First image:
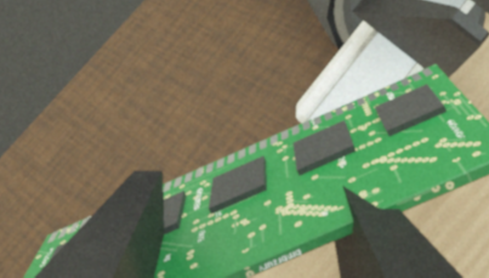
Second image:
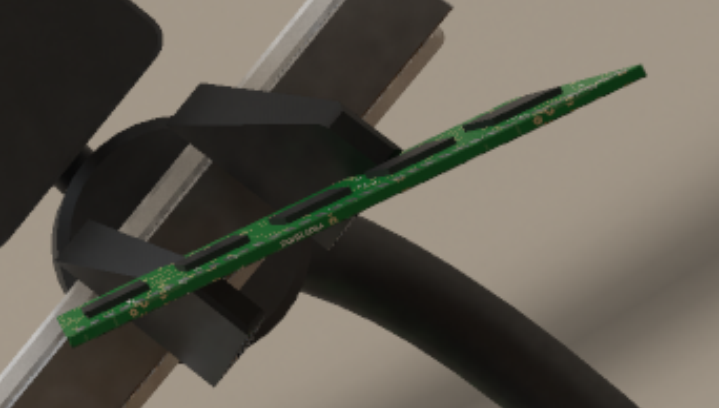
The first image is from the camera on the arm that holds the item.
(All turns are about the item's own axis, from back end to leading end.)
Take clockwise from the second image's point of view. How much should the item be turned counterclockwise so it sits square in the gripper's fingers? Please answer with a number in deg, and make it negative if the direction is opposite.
+24.9
